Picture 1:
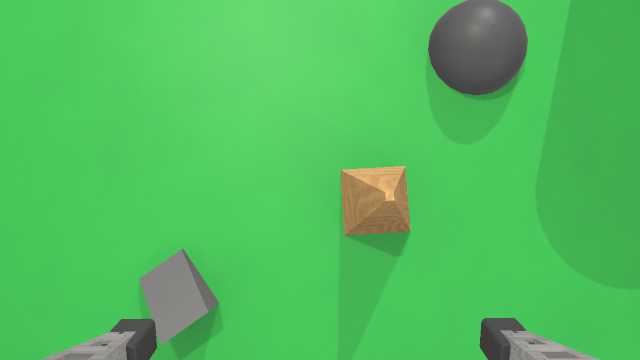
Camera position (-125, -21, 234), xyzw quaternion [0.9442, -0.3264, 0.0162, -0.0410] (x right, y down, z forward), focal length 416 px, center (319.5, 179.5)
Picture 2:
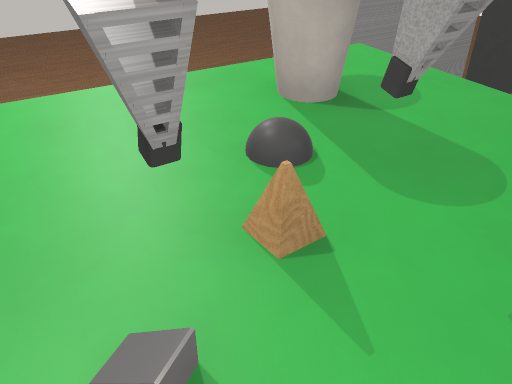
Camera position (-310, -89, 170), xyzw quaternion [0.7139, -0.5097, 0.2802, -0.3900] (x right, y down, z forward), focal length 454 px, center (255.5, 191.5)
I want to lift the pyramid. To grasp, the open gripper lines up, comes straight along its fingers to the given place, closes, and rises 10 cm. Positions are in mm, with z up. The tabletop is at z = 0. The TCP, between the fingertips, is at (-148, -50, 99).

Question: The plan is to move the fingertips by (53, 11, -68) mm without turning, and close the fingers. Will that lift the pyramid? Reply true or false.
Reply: true

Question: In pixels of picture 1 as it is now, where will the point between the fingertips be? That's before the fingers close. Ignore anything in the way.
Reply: (388, 207)

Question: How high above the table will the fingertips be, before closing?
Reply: 31 mm

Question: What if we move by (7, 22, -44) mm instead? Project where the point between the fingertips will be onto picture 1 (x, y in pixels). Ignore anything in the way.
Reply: (299, 252)
